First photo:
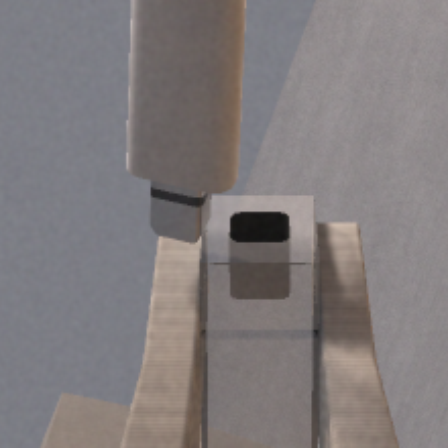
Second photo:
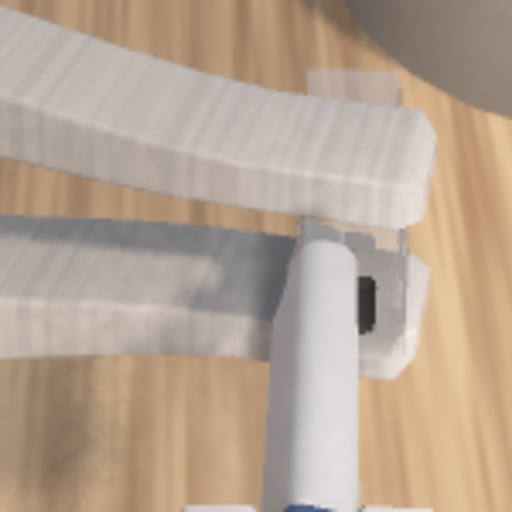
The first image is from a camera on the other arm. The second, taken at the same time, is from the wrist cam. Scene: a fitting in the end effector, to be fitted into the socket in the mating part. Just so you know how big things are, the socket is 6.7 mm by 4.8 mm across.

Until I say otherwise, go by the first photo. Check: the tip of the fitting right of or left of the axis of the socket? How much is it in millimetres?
Left, 9 mm
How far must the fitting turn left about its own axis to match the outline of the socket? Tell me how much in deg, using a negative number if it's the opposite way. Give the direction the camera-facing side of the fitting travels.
-15
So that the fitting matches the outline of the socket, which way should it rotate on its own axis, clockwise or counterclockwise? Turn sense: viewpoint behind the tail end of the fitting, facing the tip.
Counterclockwise
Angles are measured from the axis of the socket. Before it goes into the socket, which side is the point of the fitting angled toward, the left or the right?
It's angled toward the left.
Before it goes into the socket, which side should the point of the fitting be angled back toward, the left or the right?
It should be angled back toward the right.
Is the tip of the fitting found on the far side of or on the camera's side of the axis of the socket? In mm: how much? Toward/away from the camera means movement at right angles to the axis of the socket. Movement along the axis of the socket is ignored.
Camera's side, 3 mm
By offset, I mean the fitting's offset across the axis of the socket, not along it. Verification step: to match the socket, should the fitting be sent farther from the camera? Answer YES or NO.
YES
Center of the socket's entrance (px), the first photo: (259, 226)
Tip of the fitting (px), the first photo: (179, 229)
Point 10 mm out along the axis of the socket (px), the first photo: (259, 143)
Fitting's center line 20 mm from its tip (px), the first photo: (186, 53)
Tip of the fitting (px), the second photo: (315, 244)
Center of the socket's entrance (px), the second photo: (351, 305)
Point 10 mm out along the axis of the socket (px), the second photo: (350, 377)
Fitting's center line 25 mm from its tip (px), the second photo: (309, 454)
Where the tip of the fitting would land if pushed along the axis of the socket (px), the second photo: (316, 229)
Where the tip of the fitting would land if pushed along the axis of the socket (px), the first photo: (180, 249)
